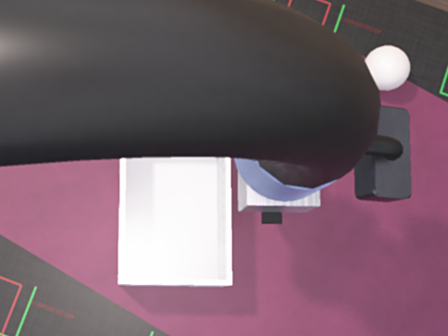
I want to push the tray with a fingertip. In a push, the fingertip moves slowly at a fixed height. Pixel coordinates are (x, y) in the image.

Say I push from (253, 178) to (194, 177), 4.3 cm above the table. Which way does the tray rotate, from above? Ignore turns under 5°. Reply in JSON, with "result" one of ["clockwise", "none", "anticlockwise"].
{"result": "anticlockwise"}
